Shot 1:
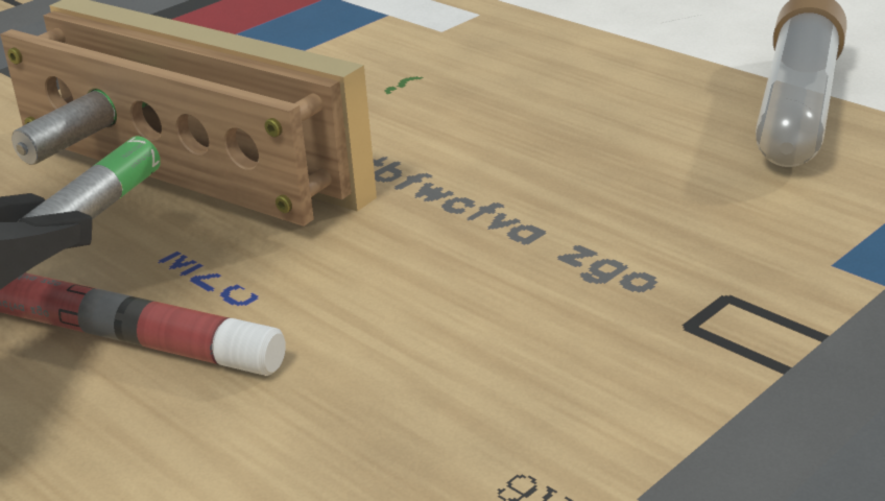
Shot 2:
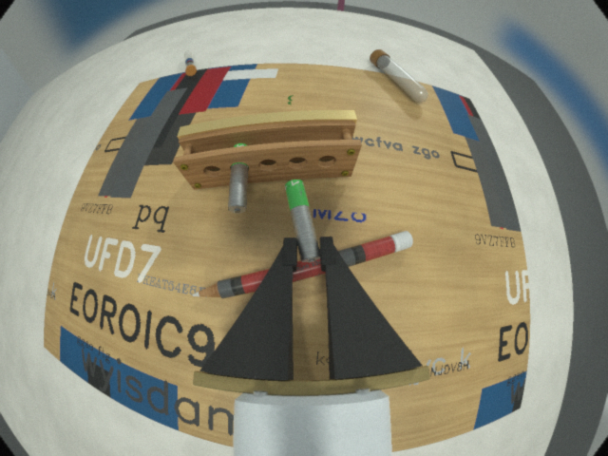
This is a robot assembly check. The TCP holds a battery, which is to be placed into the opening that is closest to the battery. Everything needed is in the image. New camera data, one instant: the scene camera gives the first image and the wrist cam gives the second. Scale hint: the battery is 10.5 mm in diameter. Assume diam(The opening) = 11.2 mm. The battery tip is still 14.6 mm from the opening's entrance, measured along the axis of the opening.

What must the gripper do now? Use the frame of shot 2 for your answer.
Swing the battery's back end 7.5 degrees left and 2.2 degrees to the near side, pivoting on its tip. Shift the battery 3.1 mm right. Then slide it straight in.
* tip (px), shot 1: (144, 153)
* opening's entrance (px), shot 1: (192, 134)
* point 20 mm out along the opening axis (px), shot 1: (138, 165)
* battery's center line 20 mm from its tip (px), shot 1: (95, 190)
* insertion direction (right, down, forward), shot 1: [0.57, -0.46, 0.68]
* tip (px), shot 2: (293, 183)
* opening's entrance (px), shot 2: (297, 163)
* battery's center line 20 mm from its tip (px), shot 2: (301, 216)
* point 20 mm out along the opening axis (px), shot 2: (300, 191)
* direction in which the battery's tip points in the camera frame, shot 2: [-0.21, -0.93, 0.31]
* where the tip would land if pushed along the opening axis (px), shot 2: (292, 163)
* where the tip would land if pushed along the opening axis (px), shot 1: (183, 131)
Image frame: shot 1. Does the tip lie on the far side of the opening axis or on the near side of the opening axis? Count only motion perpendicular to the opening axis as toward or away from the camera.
far side
